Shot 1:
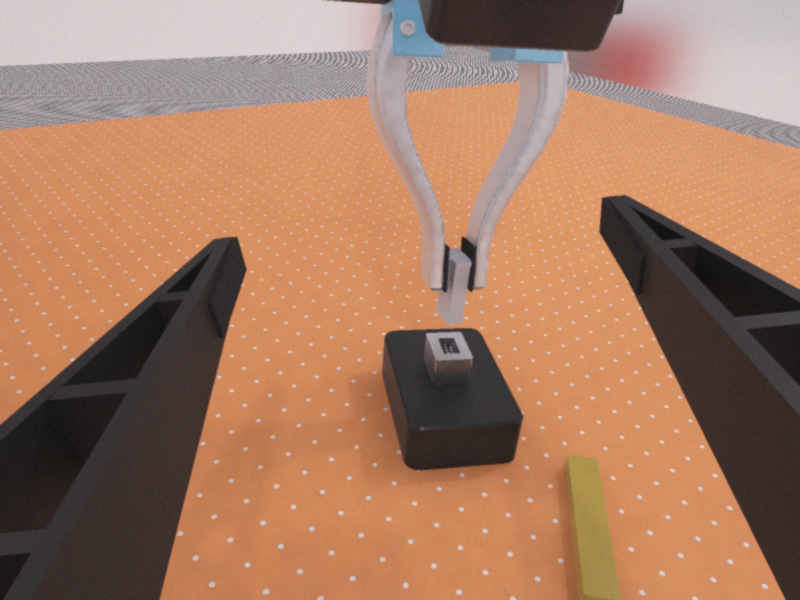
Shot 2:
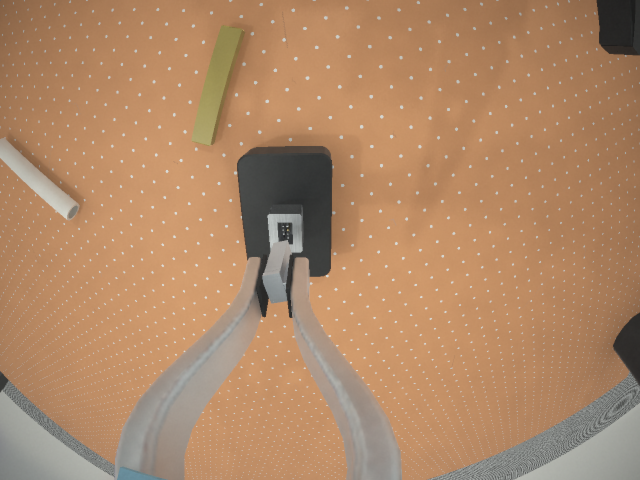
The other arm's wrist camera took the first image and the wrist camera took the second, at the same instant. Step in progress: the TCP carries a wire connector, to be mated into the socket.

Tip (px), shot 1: [448, 317]
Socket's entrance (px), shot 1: [449, 345]
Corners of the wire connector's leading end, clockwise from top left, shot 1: [436, 311], [450, 309], [462, 323], [447, 325]
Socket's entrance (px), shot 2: [285, 233]
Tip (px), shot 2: [284, 252]
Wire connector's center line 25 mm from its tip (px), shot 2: [276, 283]
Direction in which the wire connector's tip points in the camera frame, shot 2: [0.01, -0.44, 0.90]
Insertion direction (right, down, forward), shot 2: [0.00, -0.46, 0.89]
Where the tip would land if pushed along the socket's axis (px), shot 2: [286, 240]
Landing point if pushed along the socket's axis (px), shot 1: [445, 341]

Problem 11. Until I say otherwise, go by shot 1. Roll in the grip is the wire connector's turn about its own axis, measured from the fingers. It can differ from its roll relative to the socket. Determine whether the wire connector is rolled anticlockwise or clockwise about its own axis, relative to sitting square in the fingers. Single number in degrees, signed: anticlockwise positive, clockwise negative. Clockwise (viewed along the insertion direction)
13

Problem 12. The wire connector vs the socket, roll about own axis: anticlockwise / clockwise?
Anticlockwise

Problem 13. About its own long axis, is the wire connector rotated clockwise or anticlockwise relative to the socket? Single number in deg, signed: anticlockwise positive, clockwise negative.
13

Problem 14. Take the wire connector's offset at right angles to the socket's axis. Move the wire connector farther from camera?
No

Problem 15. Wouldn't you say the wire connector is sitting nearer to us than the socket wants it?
No

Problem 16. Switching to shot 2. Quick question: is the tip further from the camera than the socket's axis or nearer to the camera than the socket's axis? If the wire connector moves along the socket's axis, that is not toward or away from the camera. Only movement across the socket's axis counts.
Further

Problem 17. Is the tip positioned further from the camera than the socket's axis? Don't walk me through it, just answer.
Yes

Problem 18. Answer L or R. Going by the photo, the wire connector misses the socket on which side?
R

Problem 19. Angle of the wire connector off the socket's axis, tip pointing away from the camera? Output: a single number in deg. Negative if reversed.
1
